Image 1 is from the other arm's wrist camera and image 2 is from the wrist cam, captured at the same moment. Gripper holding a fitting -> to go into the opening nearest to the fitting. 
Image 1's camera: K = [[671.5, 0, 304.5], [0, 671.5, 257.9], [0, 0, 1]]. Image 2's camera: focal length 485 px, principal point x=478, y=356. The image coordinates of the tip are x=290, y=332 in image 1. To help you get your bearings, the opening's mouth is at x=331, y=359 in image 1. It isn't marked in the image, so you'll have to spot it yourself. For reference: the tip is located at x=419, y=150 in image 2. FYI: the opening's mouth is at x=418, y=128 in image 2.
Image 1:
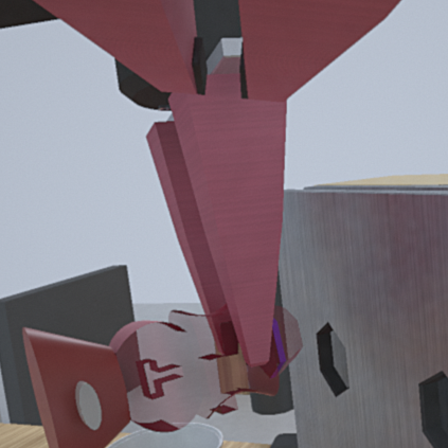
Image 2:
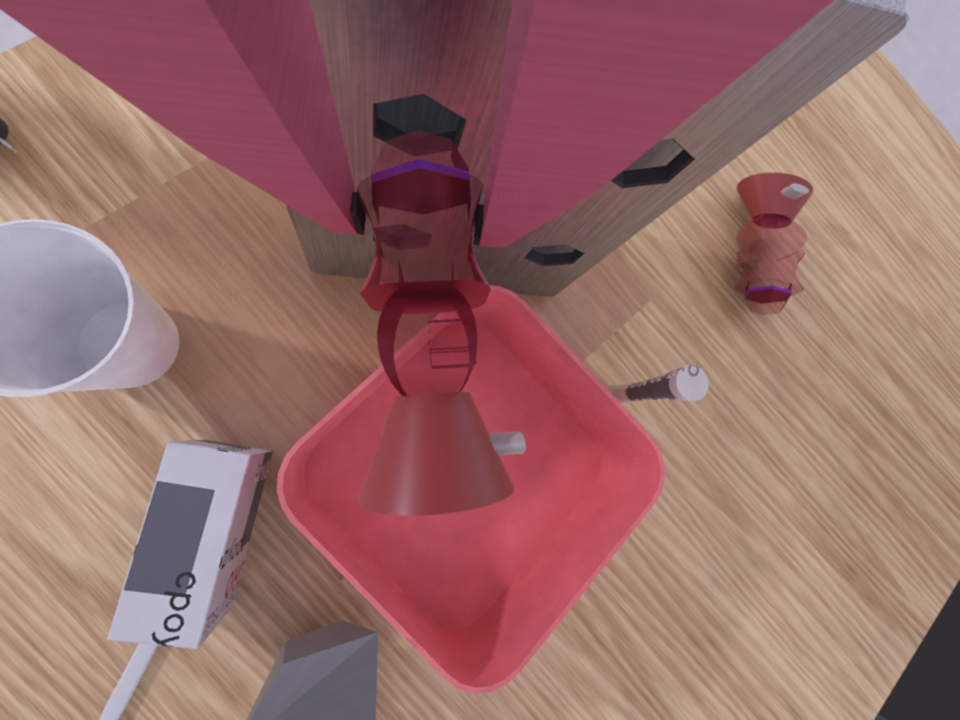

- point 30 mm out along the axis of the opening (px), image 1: x=266, y=375
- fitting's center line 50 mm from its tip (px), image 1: x=176, y=367
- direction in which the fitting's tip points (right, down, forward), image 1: [0.86, -0.21, 0.47]
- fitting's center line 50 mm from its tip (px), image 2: x=428, y=316
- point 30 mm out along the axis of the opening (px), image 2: x=413, y=212
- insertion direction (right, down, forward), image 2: [0.04, -0.99, 0.17]
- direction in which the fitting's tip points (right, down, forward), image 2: [-0.06, -0.99, 0.09]
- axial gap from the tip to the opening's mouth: 18 mm
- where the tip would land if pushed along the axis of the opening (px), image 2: x=423, y=96
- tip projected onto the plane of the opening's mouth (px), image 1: x=328, y=324
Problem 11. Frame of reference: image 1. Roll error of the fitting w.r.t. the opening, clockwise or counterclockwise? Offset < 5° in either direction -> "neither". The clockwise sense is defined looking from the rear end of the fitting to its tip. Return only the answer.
counterclockwise
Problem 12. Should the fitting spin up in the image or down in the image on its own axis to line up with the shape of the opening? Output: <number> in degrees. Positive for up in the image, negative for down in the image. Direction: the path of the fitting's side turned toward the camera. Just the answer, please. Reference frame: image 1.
-8
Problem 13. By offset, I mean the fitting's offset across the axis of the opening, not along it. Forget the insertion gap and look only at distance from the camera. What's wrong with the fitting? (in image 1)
Too close to the camera.
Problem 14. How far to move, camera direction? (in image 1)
5 mm away from the camera.
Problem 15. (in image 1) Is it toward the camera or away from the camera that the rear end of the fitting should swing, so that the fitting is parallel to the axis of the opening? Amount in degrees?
away, 5°
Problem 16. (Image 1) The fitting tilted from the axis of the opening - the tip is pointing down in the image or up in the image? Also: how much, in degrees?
up, 5°
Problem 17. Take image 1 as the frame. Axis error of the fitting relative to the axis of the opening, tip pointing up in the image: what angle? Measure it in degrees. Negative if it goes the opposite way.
5
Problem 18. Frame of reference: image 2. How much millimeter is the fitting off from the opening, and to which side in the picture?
1 mm to the right
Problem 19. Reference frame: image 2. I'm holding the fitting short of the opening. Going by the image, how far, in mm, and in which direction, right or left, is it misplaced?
1 mm, right
